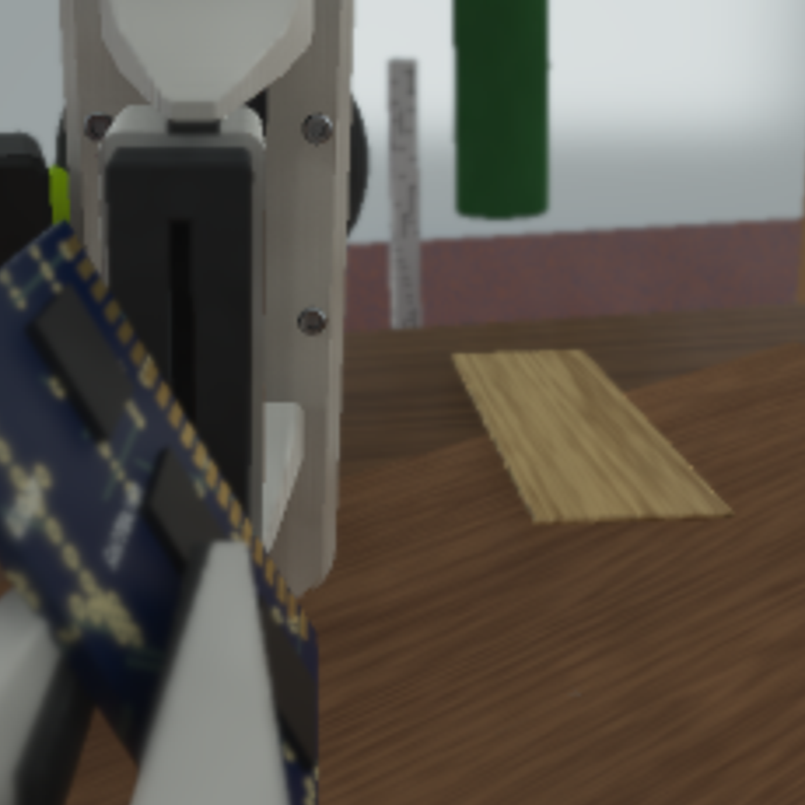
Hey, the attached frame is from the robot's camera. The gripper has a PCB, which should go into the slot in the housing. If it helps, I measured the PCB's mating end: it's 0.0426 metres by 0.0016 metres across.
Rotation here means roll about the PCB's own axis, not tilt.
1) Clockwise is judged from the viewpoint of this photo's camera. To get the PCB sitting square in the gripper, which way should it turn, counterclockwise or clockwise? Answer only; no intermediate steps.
clockwise

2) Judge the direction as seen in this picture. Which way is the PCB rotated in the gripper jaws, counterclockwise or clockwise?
counterclockwise

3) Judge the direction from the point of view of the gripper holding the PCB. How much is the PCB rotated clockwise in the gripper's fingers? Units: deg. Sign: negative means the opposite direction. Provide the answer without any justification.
-29.4

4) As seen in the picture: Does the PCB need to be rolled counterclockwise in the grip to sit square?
no
